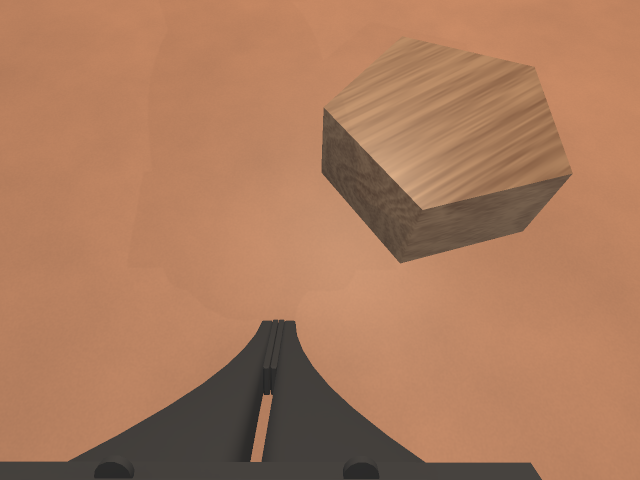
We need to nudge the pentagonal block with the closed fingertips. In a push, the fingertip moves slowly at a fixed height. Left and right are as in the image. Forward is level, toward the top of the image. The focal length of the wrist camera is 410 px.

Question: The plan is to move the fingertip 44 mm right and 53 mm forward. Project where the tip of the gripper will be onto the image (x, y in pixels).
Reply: (405, 191)

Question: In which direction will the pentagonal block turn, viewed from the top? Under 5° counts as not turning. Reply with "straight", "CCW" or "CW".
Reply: straight

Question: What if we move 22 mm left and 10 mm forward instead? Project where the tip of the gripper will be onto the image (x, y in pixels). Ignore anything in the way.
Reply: (211, 298)
